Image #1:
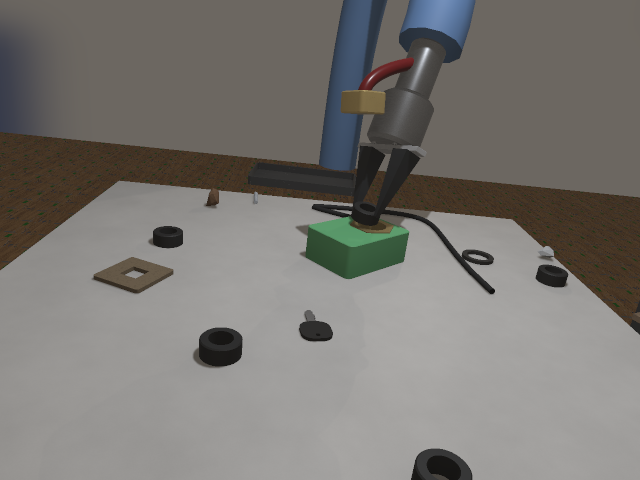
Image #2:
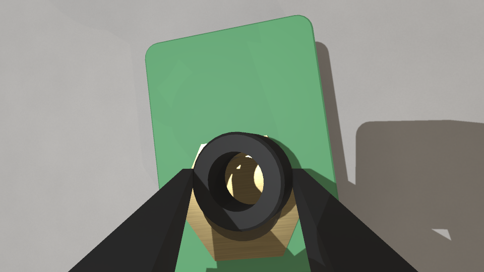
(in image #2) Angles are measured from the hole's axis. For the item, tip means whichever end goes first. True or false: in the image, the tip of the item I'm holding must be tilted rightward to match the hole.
False
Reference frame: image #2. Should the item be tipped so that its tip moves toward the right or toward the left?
Its tip should move toward the left.
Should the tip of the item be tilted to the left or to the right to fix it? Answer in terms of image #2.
The tip should be tilted to the left.
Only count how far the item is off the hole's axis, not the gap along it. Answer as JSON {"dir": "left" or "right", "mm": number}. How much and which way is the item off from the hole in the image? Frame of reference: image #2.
{"dir": "right", "mm": 4.5}
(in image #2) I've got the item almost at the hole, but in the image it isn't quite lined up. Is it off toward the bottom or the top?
top
